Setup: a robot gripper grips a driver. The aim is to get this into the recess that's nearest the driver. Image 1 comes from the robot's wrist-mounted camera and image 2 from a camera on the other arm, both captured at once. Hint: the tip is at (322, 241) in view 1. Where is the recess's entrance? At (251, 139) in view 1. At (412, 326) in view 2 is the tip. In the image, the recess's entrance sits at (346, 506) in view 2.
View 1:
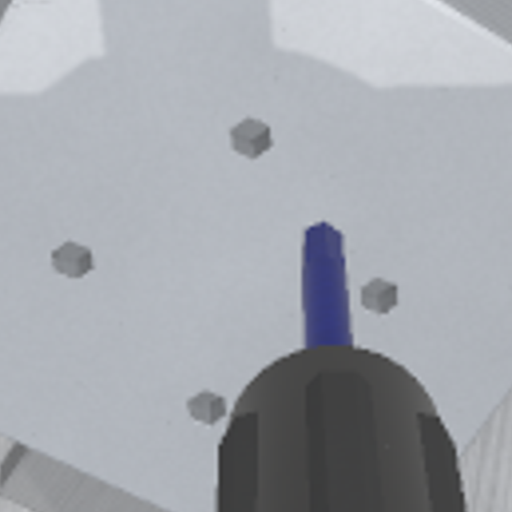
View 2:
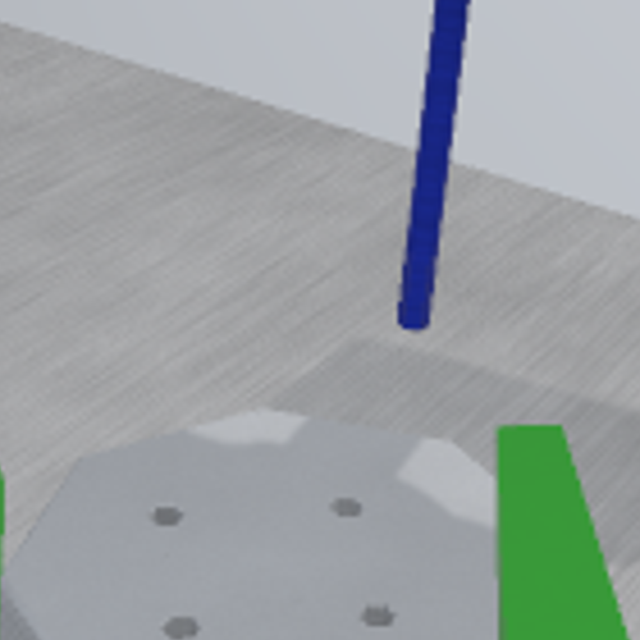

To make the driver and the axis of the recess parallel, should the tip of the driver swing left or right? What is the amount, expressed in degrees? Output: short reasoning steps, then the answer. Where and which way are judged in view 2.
Tip at (412, 326)
30 mm back along its center line: (441, 88)
If it were straight, that would be at (433, 99)
The difference has a component of 8.2 px right
At about 8.56 px/mm, that's 8.2 / 8.56 = 1.0 mm
Its rear end leans asin(1.0 / 30) = 2° that way, so its tip points left
=> 2 deg right
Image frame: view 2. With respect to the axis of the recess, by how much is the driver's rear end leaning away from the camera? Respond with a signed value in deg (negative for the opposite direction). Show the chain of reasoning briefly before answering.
If it were straight, the driver would be seen about 61° from end-on
It's seen about 70° from end-on
Its rear end leans 70 - 61 = 9° away from the camera, so its tip points toward the camera
=> 9
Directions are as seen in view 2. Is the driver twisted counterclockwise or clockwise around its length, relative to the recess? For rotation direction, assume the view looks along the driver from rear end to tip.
Clockwise
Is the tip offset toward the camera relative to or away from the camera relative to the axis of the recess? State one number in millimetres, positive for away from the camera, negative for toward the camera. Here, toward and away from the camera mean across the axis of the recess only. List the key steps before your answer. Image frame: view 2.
View 2: tip at (412, 326), recess at (346, 506)
View 1: tip at (322, 241), recess at (251, 139)
Let g be the gap along the axis, d the offset away from view 2's camera, and s the offset to the right in view 2
s ≈ 6.5 mm
In view 2 it looks 23.0 mm out along the axis: 0.82 g + 0.57 d - 0.01 s = 23.0
In view 1 it looks 9.5 mm out along the axis: 0.43 g - 0.84 d - 0.33 s = 9.5
Solving: g = 27.9 mm, d = 0.4 mm
=> 0.4
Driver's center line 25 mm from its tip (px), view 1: (328, 340)
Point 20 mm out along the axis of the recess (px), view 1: (256, 229)
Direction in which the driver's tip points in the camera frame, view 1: [-0.10, -0.50, 0.86]
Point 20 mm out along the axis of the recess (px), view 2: (356, 377)
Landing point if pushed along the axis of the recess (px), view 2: (395, 509)
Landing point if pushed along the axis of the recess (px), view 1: (307, 113)
